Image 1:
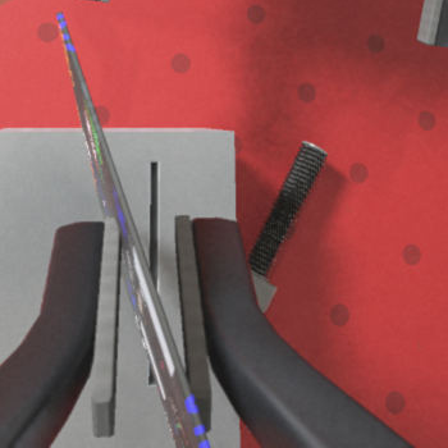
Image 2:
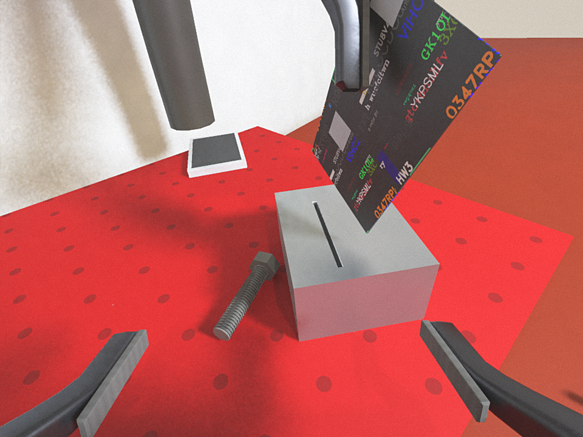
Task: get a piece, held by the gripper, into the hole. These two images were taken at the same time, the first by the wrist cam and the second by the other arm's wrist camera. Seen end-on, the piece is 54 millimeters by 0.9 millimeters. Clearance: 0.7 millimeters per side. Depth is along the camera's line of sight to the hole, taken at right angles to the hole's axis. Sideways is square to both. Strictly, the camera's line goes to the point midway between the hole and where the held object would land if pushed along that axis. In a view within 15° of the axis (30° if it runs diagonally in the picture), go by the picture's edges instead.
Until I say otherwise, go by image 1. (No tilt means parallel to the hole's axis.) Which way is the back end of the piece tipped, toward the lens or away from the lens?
Toward the lens
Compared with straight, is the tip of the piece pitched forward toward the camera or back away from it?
The tip is pitched back away from the camera.
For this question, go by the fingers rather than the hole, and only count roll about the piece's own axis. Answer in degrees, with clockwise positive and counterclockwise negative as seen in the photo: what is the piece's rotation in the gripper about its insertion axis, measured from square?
-18.7°
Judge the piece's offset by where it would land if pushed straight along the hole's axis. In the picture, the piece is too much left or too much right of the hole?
Too much left
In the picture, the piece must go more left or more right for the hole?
More right
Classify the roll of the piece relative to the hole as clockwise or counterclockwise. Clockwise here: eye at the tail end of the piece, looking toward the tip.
counterclockwise
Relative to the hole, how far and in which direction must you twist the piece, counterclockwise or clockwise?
Twist it 18.7° clockwise.
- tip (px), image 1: (135, 313)
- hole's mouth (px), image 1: (153, 269)
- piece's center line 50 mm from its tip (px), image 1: (129, 263)
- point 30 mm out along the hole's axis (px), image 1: (175, 303)
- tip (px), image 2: (337, 189)
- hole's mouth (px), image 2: (325, 229)
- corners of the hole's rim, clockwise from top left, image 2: (312, 202), (316, 201), (342, 266), (337, 266)
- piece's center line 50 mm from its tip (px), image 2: (374, 108)
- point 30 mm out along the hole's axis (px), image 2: (324, 179)
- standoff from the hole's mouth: 21.2 mm
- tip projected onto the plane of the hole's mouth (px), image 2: (337, 222)
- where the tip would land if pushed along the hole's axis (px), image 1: (125, 287)
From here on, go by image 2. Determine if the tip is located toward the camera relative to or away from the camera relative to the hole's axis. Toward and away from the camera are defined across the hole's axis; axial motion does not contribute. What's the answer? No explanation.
away
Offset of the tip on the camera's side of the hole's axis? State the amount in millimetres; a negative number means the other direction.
-5.9
